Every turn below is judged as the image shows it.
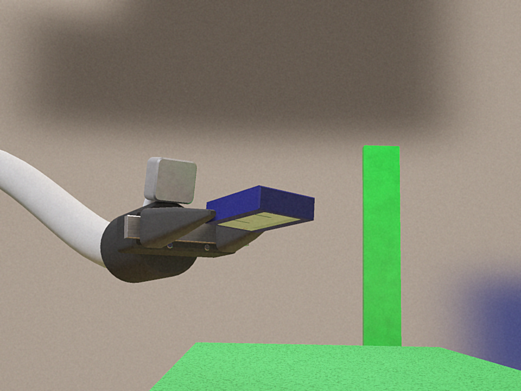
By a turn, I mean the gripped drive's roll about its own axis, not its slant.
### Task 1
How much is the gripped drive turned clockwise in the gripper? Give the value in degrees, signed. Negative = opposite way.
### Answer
4.8
